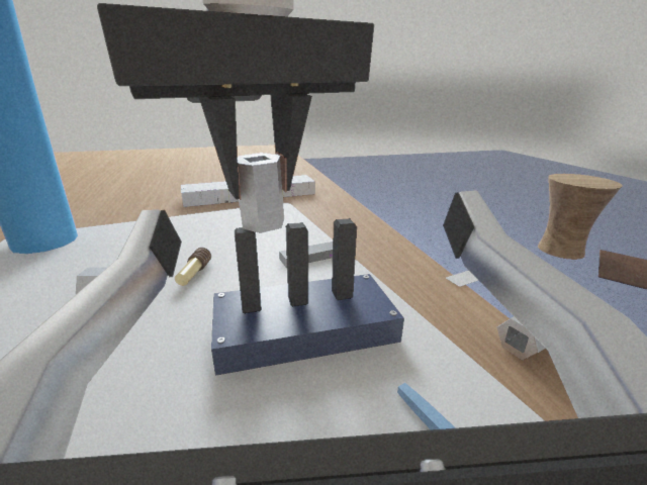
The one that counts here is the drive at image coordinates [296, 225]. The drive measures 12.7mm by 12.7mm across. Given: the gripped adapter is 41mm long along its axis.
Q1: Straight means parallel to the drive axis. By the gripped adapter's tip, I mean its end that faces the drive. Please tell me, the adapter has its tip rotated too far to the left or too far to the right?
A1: Too far to the right.
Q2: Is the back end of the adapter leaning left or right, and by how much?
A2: Left, 2°
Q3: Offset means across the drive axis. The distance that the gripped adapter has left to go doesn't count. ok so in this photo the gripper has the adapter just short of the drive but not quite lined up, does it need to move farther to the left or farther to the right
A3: farther to the right
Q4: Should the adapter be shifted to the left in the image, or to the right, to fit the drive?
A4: It should be shifted to the right.
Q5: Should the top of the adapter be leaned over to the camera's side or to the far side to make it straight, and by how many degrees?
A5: To the far side, 3 degrees.
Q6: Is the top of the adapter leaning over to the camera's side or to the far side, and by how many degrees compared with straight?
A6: To the camera's side, 3 degrees.
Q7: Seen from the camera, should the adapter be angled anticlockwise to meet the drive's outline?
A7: No
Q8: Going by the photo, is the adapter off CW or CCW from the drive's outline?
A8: It's off 14° CCW.
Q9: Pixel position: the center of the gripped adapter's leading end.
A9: (264, 224)
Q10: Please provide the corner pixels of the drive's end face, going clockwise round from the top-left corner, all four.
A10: (286, 223), (303, 221), (306, 227), (289, 229)
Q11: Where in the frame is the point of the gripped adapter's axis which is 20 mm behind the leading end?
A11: (260, 193)
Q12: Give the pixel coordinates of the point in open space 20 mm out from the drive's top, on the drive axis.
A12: (296, 194)
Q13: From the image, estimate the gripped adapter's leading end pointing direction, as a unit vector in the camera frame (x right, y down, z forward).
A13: [0.02, 0.89, 0.46]
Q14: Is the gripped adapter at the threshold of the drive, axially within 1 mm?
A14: Yes
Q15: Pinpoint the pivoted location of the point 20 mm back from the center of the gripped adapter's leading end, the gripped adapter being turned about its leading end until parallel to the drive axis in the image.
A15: (262, 192)
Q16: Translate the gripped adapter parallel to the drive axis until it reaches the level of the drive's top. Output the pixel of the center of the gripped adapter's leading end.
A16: (264, 225)
